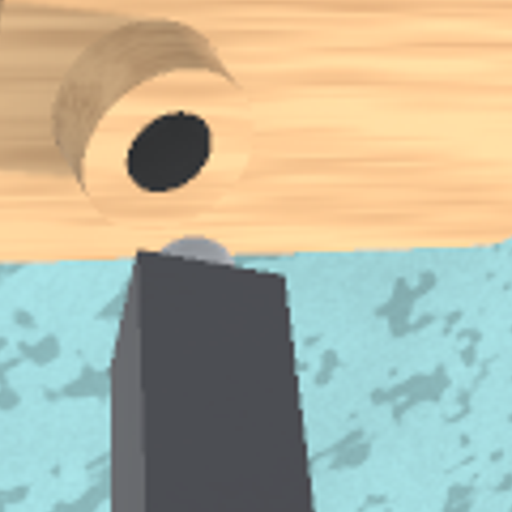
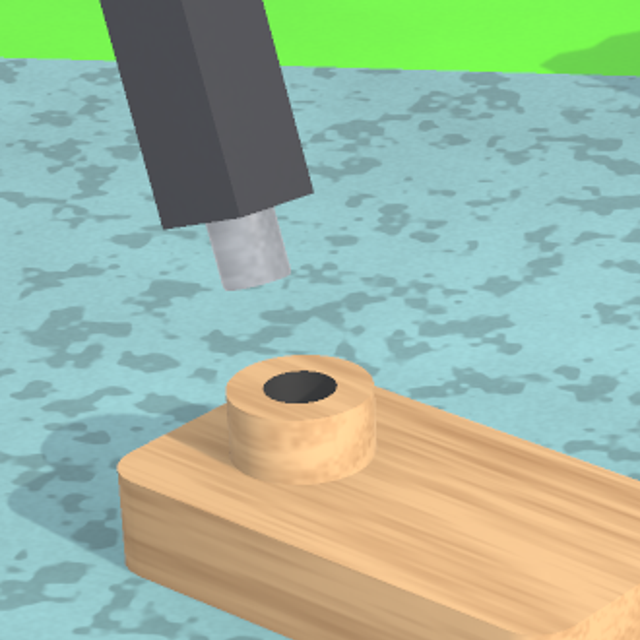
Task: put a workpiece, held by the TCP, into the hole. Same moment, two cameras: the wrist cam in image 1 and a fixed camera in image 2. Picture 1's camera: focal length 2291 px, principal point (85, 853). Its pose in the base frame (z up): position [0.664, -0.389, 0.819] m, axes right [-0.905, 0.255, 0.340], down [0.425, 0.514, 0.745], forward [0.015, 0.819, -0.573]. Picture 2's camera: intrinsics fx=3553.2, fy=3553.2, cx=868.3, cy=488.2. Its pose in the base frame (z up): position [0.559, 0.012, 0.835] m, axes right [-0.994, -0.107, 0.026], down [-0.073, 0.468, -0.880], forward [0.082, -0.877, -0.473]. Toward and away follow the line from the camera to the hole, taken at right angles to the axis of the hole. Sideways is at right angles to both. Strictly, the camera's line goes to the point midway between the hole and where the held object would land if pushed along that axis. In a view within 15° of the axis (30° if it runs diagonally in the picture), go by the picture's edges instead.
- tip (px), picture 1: (192, 274)
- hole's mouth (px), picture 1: (169, 152)
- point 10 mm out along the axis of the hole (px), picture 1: (220, 232)
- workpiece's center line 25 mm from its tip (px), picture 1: (206, 470)
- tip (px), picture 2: (257, 282)
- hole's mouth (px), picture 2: (300, 387)
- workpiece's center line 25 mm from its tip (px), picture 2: (184, 12)
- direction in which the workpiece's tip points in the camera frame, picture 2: [0.23, 0.95, 0.20]
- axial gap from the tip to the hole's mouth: 11 mm
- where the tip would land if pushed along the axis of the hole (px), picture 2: (264, 391)
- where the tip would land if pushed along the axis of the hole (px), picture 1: (137, 184)
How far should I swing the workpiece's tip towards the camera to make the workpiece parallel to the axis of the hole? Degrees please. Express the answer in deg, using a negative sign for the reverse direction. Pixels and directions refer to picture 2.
-19
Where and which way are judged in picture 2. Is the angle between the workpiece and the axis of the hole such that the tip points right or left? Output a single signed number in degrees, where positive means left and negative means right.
-12
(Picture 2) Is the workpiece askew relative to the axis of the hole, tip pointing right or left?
right
